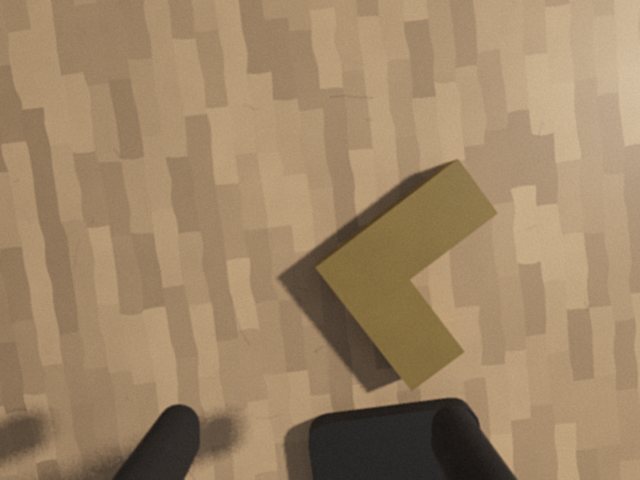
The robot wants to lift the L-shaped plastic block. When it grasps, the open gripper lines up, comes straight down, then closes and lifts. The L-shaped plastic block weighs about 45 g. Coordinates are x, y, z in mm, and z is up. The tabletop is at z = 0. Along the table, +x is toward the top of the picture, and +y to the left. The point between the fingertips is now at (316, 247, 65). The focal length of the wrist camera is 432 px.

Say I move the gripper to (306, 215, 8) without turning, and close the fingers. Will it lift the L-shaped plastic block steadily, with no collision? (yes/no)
no

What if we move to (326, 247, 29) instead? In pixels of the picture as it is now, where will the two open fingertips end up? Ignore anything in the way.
(225, 359) and (407, 360)

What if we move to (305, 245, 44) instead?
(222, 428) and (419, 428)

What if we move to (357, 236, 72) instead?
(228, 307) and (473, 309)

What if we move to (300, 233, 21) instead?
(263, 411) and (434, 411)

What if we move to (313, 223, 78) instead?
(272, 461) and (521, 462)

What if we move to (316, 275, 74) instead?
(100, 445) and (345, 446)

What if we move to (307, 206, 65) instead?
(331, 455) and (557, 456)

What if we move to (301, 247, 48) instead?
(215, 444) and (416, 445)
